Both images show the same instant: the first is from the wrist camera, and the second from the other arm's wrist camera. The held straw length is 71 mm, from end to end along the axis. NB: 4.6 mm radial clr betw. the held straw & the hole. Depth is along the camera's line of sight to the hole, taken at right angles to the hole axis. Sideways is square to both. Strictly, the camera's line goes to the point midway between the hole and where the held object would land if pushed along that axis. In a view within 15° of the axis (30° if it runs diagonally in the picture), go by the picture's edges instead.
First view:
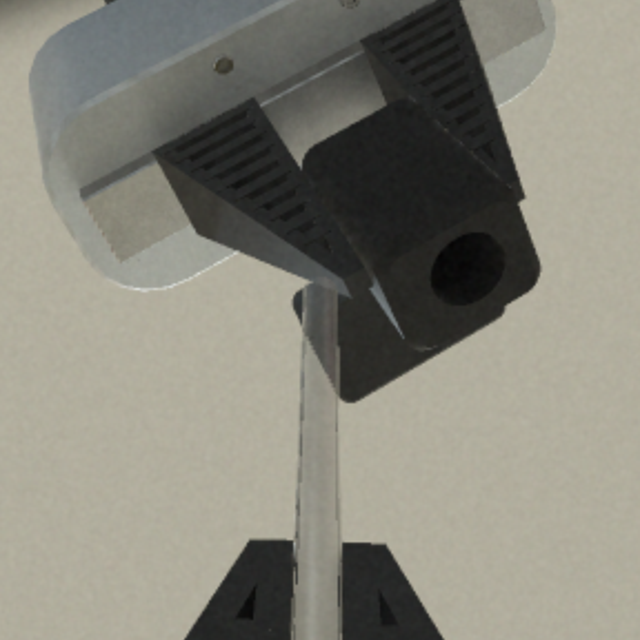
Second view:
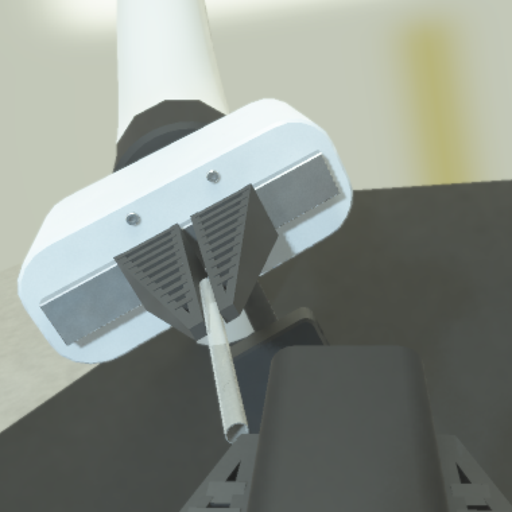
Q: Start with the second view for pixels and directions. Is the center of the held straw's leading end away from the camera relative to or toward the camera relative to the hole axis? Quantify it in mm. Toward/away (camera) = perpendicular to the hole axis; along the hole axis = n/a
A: 21.6 mm away
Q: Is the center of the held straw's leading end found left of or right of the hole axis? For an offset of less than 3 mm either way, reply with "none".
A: left
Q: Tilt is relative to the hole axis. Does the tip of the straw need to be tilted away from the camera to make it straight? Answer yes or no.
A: yes
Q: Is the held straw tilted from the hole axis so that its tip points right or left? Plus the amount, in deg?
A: 17° right
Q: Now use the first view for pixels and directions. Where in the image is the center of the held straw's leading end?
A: (320, 291)
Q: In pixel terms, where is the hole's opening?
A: (468, 269)
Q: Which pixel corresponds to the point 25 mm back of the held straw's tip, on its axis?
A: (319, 407)
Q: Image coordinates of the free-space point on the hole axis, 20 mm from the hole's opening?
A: (530, 341)
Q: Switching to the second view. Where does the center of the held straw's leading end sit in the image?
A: (237, 433)
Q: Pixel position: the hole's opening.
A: (351, 395)
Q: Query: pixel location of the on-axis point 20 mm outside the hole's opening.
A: (350, 326)
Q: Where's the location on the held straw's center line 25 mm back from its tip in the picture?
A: (223, 366)
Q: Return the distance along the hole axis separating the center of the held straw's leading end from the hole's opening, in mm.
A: 8.3
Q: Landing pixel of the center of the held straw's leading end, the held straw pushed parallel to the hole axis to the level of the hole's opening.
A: (229, 467)
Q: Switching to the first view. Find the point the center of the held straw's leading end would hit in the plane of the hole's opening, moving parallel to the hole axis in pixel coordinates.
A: (303, 261)
